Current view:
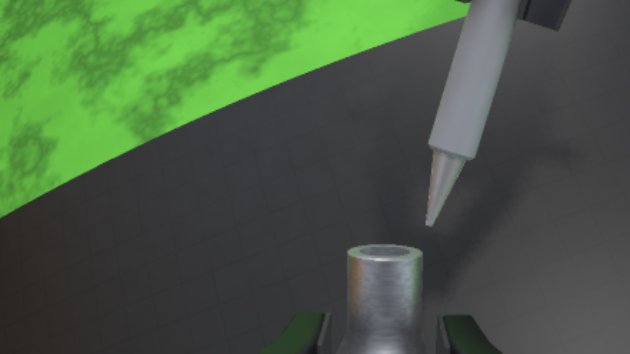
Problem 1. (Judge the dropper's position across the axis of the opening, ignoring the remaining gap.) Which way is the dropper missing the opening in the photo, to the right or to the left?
It's missing it to the right.

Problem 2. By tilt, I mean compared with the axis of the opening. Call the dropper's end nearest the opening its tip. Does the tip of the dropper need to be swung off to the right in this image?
Yes.

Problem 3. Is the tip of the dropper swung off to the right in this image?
No.

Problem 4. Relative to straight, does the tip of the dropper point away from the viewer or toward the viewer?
away

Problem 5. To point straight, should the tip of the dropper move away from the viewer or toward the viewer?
toward

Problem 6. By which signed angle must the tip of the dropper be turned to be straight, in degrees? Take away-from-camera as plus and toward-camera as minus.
-3°
